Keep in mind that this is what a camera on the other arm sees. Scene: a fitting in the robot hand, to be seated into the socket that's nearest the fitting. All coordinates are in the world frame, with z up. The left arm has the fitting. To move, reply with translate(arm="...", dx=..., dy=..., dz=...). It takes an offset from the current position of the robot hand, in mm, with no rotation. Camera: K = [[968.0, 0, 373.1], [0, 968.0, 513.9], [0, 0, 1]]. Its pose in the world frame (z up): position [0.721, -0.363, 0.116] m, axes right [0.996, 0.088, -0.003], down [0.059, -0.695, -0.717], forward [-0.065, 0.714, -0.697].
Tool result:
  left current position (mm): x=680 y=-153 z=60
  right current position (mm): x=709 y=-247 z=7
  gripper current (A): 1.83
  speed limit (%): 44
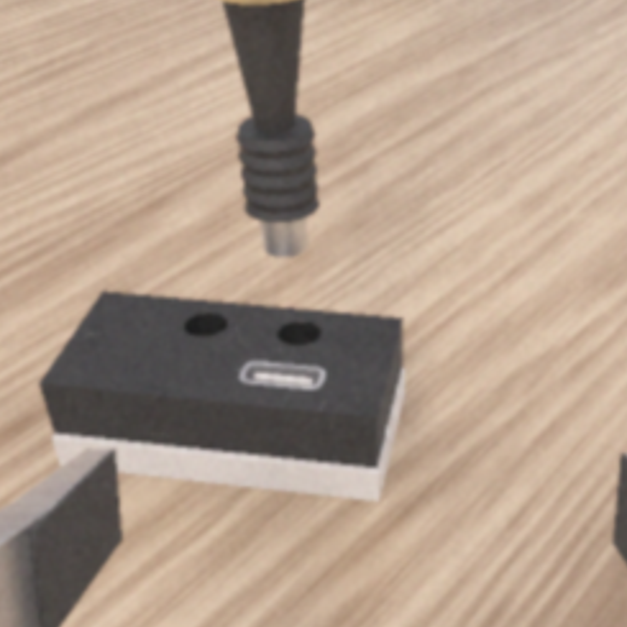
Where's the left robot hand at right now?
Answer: x=680 y=-153 z=60
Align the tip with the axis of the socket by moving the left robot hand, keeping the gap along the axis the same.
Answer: translate(arm="left", dx=3, dy=-4, dz=0)
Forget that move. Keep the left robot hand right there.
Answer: translate(arm="left", dx=0, dy=0, dz=0)
